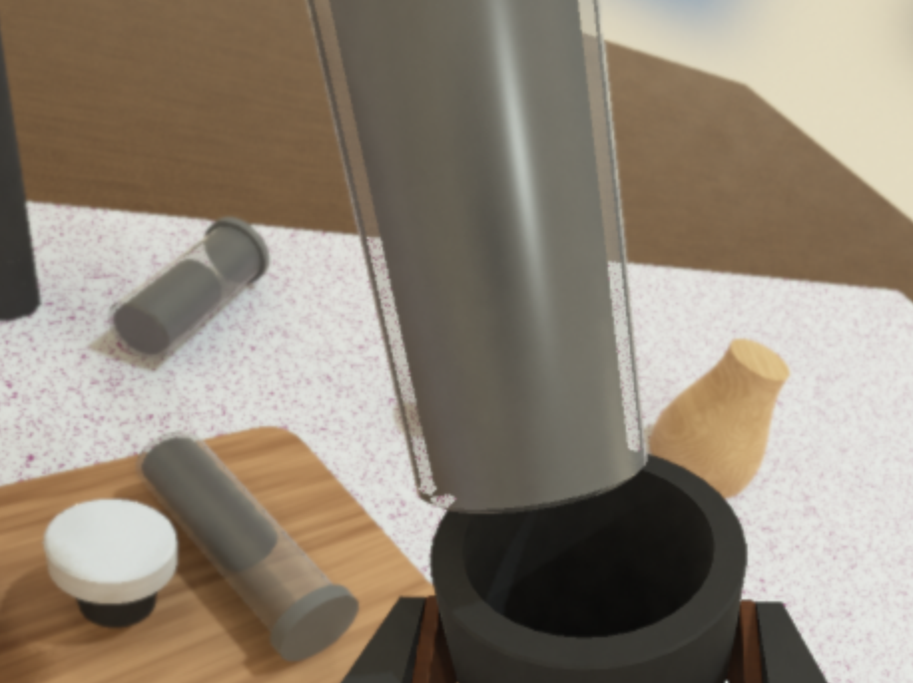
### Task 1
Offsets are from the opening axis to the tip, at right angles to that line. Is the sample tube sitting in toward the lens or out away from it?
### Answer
out

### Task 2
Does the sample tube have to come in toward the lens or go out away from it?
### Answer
in

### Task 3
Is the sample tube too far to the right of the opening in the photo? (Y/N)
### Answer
N

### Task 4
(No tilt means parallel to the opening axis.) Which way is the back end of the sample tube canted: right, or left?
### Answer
It's canted left.

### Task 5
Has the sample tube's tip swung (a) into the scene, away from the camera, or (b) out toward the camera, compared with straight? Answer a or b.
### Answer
b

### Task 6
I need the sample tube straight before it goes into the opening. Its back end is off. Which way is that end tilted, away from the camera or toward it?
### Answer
Away from the camera.
